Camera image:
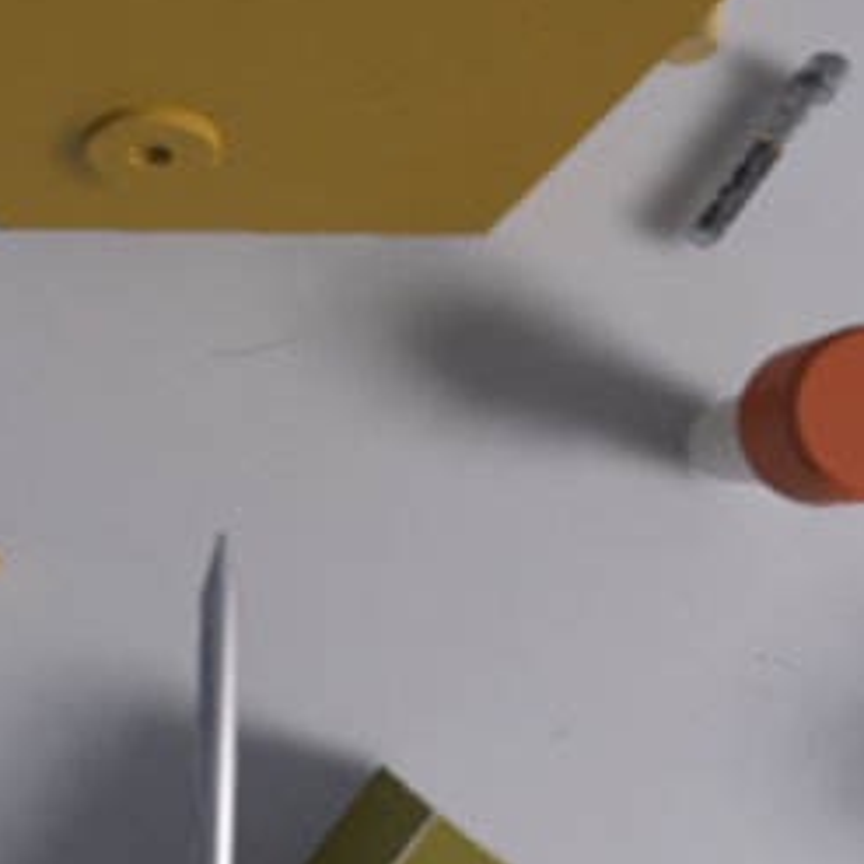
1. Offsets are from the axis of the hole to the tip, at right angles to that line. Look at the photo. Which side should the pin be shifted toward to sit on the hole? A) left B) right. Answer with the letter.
A
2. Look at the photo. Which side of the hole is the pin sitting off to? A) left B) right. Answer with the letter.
B
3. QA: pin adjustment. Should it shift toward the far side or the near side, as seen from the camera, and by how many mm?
Far side, 2.5 mm
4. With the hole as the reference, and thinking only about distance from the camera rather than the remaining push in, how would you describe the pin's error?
Closer to the camera than the target
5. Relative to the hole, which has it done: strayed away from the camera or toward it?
toward
